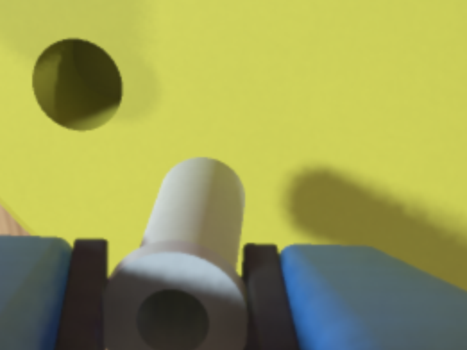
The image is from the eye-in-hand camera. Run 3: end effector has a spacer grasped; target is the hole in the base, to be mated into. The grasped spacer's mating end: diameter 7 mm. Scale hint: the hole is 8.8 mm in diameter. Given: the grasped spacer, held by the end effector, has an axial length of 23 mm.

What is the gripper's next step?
Swing the spacer's tail end 8° to the left, pivoting on its tip. Move the spacer 14 mm to the left and 5 mm toward the top of the picture. Then push it straight in.
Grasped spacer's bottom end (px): [202, 198]
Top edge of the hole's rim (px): [75, 38]
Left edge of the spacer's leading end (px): [159, 196]
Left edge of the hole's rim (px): [32, 82]
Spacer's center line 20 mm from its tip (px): [178, 299]
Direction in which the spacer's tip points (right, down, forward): [0.11, -0.36, 0.93]
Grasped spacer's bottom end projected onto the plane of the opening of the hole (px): [229, 153]
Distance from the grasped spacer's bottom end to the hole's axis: 15 mm
